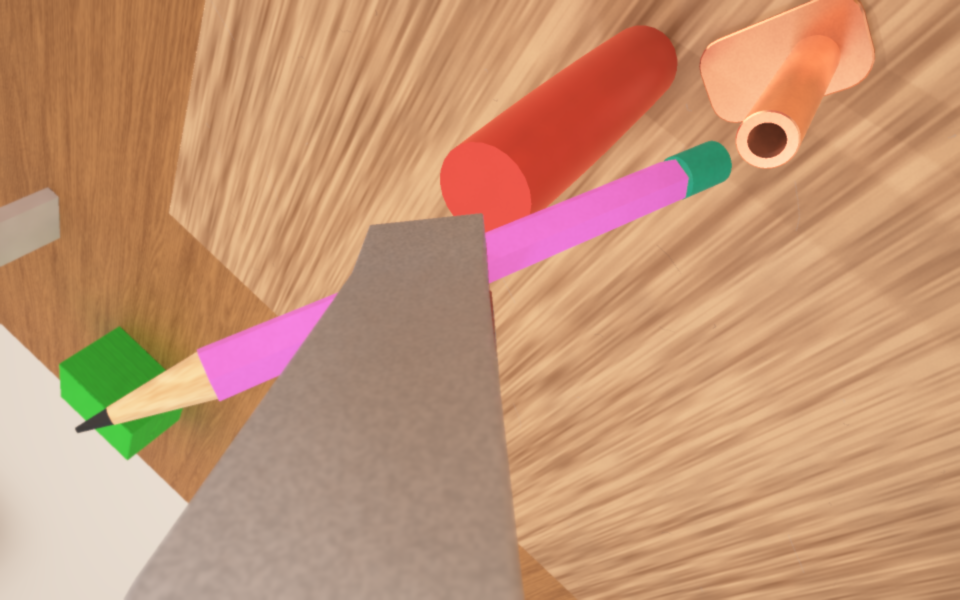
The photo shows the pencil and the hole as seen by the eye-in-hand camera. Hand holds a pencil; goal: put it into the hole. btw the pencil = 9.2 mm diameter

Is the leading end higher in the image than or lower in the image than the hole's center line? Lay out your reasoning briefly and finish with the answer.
Leading end at (717, 160), hole at (766, 140)
Gap along the axis ≈ 41.7 mm
Pushed straight in, it lands at (760, 98)
Its miss has a component of 40.1 px up in the image
Scale that way ≈ 3.9 px/mm
Offset = 40.1 / 3.9 = 10.3 mm
Answer: Higher
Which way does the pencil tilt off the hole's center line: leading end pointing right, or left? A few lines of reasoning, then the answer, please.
Leading end at (717, 160)
50 mm back along its center line: (520, 243)
If it were straight, that would be at (636, 280)
The difference has a component of 133.8 px left
At about 5.65 px/mm, that's 133.8 / 5.65 = 23.7 mm
Its rear end leans asin(23.7 / 50) = 28° that way, so its leading end points right
Answer: Right
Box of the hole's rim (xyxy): [747, 122, 787, 158]
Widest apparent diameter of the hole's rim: 40 px
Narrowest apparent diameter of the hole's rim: 36 px
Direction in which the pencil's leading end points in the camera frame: [0.86, -0.38, 0.34]
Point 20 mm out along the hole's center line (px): (749, 170)
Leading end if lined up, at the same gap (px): (727, 209)
